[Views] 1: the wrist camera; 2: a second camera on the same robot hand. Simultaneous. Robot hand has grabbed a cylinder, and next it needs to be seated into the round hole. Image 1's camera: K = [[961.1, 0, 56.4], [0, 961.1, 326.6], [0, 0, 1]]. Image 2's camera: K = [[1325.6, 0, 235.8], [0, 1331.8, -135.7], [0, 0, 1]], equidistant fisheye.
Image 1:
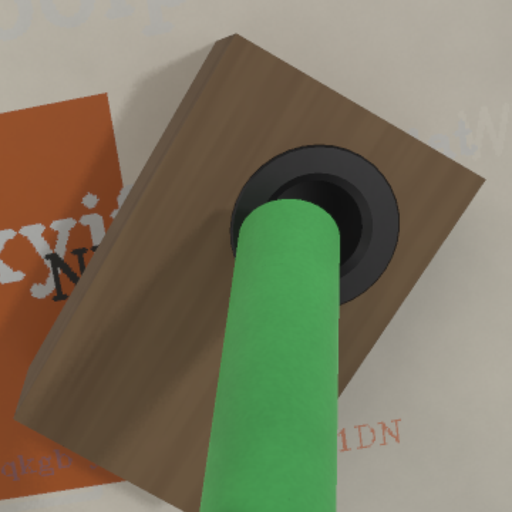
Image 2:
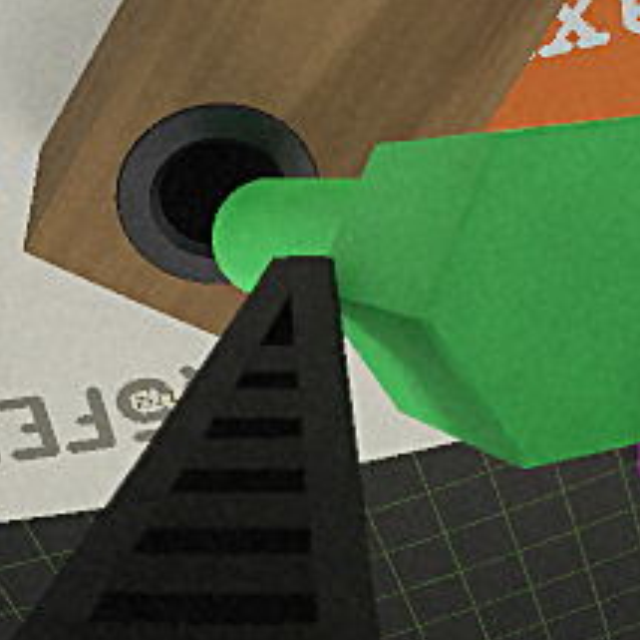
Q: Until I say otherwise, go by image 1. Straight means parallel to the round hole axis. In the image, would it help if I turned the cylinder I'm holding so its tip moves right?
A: No

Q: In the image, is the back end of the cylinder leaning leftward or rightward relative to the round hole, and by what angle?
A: Leftward, 10°

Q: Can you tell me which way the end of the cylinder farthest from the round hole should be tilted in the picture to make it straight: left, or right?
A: Right

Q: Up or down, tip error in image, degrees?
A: Up 27°

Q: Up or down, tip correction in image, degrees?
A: Down 27°

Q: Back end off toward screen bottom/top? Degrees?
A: Toward screen bottom, 27°

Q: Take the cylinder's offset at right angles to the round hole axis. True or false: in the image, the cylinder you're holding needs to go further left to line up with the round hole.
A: False

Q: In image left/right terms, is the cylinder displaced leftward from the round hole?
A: Yes

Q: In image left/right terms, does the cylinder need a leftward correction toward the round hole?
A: No
